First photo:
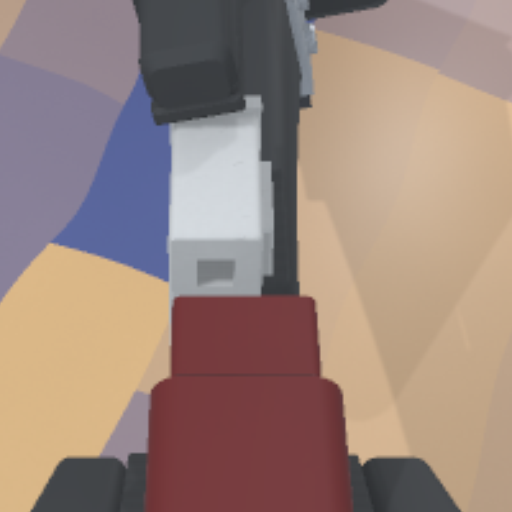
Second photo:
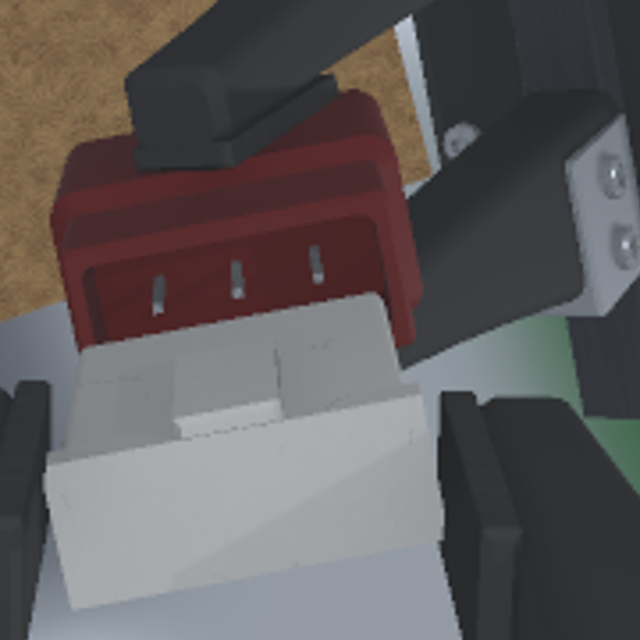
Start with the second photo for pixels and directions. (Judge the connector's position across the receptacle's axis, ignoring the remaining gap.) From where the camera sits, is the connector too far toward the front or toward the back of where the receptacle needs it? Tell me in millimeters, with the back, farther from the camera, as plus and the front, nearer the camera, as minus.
+2.4 mm

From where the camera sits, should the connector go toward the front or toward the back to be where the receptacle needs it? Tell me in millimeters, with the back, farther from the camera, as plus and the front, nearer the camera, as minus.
-2.4 mm

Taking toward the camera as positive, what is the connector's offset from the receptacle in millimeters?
-2.4 mm

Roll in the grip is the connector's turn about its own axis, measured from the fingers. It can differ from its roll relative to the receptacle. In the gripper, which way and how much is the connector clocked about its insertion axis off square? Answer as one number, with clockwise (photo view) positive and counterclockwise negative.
-13°
